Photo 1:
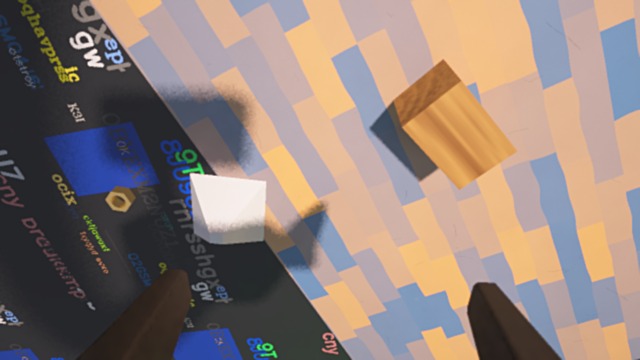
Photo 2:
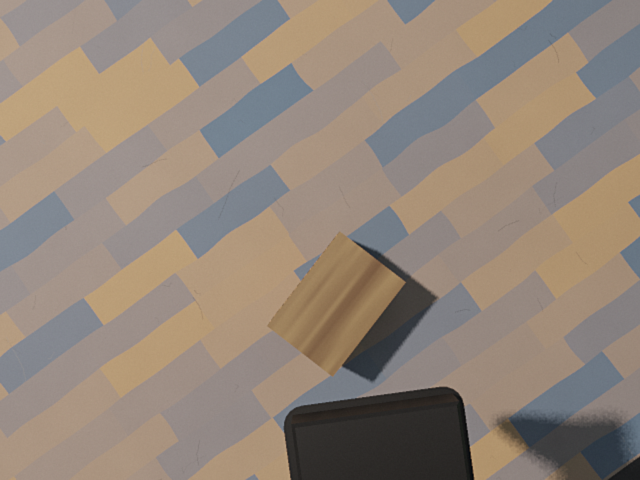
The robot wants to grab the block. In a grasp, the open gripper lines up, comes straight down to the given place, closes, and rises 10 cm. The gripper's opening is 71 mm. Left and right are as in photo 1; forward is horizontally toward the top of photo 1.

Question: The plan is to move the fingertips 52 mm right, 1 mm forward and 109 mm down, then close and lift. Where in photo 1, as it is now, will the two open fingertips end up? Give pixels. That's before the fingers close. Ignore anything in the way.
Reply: (368, 119) and (519, 123)

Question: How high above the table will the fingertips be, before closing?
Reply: 16 mm

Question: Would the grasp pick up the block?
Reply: Yes

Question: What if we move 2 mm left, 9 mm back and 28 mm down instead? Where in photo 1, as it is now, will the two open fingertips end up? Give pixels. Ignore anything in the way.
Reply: (214, 241) and (433, 249)

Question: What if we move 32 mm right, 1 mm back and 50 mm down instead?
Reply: (322, 186) and (522, 193)
